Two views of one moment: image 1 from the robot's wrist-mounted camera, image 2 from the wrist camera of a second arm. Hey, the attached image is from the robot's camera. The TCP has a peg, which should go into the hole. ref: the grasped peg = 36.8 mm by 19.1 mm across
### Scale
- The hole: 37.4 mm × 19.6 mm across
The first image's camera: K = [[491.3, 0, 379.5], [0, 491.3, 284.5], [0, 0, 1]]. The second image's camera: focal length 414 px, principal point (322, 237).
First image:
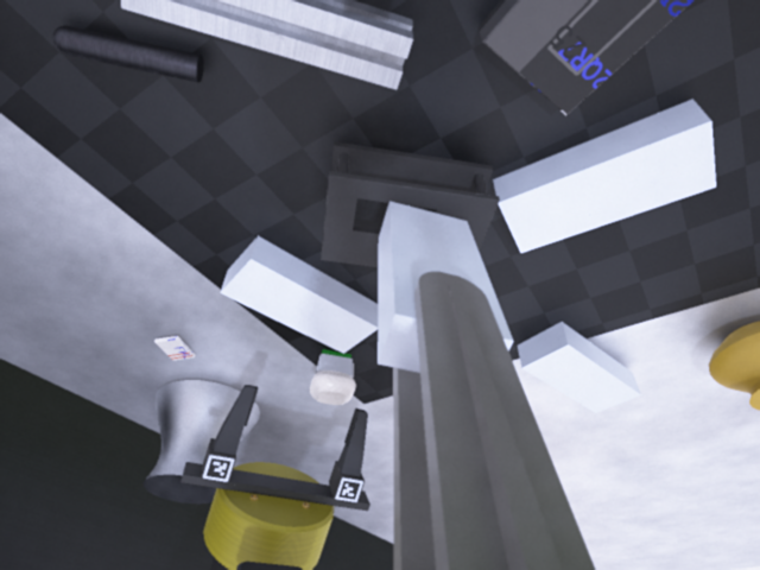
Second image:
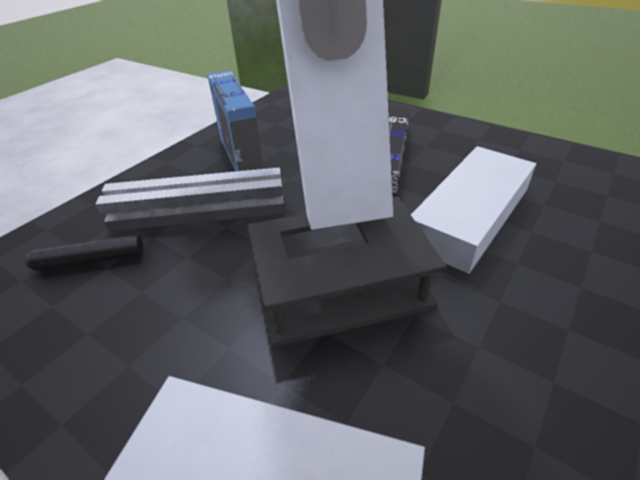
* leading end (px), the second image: (348, 215)

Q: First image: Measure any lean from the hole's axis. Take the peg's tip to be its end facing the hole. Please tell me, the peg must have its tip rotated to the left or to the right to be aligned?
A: To the right.

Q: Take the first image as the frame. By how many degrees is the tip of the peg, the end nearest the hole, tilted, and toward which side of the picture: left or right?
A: 3° to the left
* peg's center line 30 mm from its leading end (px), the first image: (427, 259)

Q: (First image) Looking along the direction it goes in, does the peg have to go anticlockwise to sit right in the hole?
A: Yes

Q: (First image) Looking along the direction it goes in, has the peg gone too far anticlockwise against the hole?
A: No
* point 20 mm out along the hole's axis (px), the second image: (322, 202)
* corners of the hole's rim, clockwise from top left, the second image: (279, 231), (355, 217), (368, 243), (287, 259)
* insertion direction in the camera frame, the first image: [0.03, -0.73, 0.68]
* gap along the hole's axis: 7.6 mm
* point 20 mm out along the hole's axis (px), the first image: (393, 249)
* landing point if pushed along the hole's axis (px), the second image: (348, 228)
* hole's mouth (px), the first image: (393, 220)
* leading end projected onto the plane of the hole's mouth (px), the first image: (421, 219)
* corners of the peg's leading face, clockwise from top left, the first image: (389, 201), (466, 221), (453, 257), (378, 238)

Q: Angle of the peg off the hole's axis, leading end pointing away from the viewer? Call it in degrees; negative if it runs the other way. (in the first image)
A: 17

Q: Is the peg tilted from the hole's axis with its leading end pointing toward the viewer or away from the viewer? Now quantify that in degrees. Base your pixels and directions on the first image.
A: away, 17 deg
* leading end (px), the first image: (422, 230)
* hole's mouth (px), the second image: (323, 237)

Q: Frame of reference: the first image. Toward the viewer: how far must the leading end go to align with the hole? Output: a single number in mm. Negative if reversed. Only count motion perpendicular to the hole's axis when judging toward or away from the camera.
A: -0.2
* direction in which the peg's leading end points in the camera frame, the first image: [0.00, -0.51, 0.86]
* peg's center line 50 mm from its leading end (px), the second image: (337, 102)
